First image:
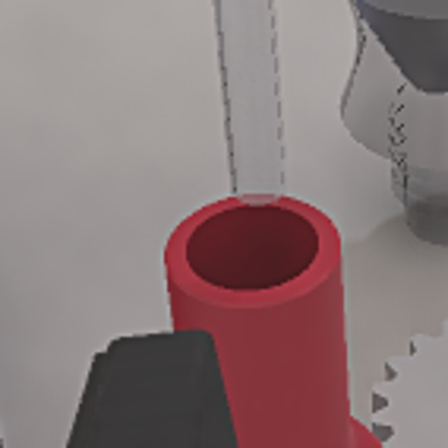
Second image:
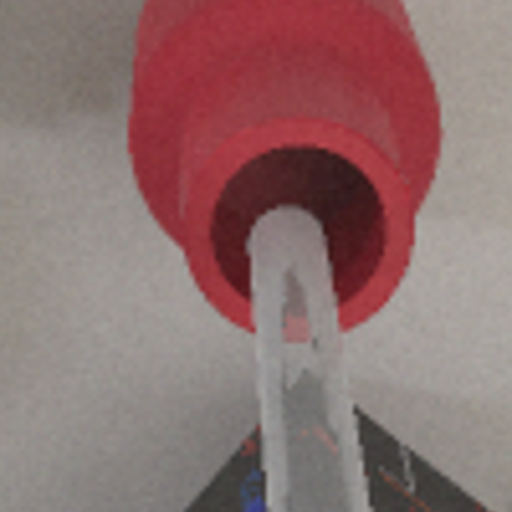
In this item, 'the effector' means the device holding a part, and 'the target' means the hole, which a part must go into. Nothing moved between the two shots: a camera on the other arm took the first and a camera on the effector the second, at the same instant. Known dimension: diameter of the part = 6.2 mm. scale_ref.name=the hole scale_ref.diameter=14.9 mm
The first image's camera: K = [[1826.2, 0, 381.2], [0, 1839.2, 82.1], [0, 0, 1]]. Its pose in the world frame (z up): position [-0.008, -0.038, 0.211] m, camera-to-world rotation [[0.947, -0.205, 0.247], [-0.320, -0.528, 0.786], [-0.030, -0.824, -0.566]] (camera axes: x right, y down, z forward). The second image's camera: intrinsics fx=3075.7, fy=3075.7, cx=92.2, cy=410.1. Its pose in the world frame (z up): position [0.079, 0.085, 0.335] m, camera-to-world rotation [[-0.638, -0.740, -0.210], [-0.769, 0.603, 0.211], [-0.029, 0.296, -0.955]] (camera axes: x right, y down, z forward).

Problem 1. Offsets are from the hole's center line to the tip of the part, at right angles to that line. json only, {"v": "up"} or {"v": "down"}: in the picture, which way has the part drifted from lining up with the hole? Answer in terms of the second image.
{"v": "up"}

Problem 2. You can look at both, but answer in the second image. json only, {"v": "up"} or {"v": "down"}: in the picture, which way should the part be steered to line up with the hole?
{"v": "down"}

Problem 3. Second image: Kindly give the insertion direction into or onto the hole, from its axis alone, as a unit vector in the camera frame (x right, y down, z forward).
[0.03, -0.30, 0.95]

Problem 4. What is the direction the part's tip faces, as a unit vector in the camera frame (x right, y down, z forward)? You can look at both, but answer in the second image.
[0.03, -0.29, 0.96]

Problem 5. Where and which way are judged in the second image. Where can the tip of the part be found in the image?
[286, 243]

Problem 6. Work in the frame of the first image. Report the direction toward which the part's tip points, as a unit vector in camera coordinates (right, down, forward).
[0.03, 0.82, 0.57]

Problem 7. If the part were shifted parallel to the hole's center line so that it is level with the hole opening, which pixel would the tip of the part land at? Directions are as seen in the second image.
[284, 221]

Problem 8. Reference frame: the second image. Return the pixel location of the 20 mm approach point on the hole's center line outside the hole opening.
[307, 293]

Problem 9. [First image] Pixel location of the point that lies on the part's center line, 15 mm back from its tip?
[249, 72]

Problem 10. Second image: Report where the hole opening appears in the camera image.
[298, 231]

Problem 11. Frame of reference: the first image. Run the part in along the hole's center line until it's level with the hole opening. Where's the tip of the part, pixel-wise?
[263, 241]

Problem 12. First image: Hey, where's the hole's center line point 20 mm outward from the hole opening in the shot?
[239, 97]

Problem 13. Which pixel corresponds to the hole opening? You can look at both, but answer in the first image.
[252, 246]

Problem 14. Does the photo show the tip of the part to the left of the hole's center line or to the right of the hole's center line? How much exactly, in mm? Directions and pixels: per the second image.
1 mm left

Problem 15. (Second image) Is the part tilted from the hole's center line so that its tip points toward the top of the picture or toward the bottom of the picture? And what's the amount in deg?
0°

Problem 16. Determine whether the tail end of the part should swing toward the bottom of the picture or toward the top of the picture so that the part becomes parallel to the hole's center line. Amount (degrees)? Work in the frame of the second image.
0°

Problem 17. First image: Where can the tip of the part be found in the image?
[259, 187]
